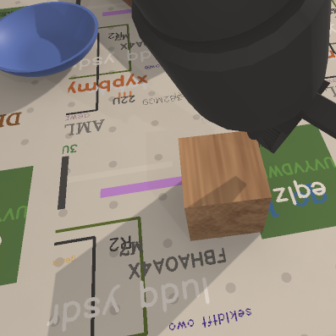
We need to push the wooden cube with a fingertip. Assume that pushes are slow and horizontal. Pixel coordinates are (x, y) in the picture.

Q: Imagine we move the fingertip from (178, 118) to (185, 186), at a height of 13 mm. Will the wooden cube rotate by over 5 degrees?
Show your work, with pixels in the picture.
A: In the picture, it goes mostly down.
The center of mass is at (221, 186). Projected to the push's height, it's at (221, 195).
The push's line passes left of the center of mass.
Pushing down, left of the center of mass, turns it counterclockwise.
Answer: Yes.
